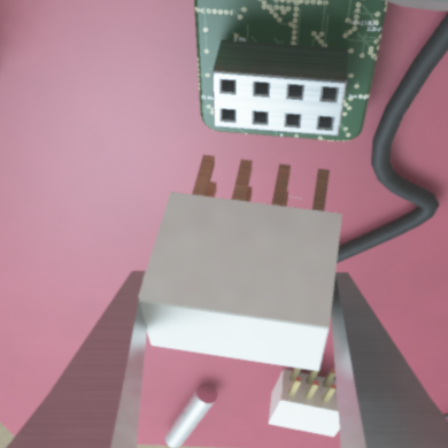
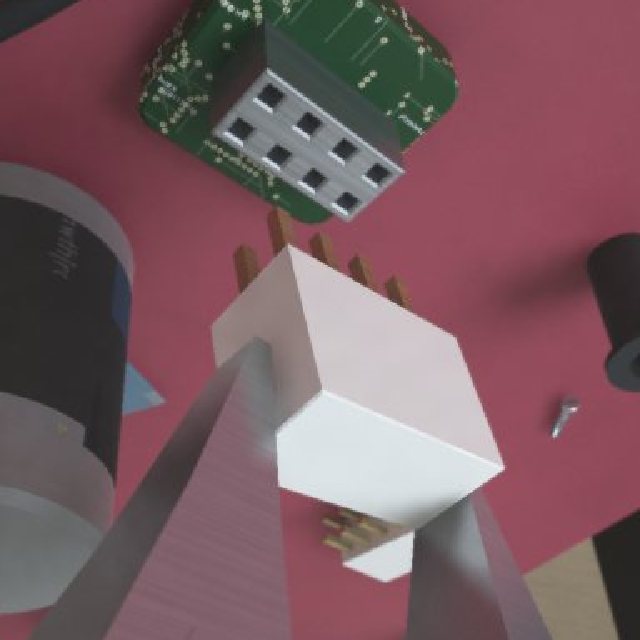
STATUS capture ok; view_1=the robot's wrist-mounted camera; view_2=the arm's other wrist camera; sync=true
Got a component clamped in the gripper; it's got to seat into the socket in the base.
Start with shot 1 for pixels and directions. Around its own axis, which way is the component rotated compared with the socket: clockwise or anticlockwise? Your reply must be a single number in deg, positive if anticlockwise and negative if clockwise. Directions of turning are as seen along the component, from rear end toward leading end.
0

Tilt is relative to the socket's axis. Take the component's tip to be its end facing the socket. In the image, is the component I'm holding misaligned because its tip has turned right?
Yes

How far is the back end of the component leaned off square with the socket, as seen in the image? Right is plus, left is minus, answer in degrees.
-3°

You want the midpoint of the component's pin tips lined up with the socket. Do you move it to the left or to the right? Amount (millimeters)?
0 mm

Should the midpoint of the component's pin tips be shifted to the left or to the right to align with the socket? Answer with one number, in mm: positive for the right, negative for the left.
0

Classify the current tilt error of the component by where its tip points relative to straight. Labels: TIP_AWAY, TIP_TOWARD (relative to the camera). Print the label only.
TIP_TOWARD

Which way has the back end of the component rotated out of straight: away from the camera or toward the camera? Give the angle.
Away from the camera, 7°
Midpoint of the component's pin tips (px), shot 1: (265, 179)
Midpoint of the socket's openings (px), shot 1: (277, 105)
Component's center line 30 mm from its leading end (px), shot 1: (240, 297)
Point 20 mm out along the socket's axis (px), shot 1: (269, 158)
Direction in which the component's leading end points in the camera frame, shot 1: [0.17, -0.84, 0.51]
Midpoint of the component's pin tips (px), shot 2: (322, 268)
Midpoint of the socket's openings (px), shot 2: (311, 154)
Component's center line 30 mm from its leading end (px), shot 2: (362, 418)
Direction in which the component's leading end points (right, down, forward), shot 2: [-0.20, -0.79, 0.58]
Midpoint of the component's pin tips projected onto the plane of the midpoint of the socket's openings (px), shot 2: (312, 155)
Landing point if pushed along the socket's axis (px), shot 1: (276, 105)
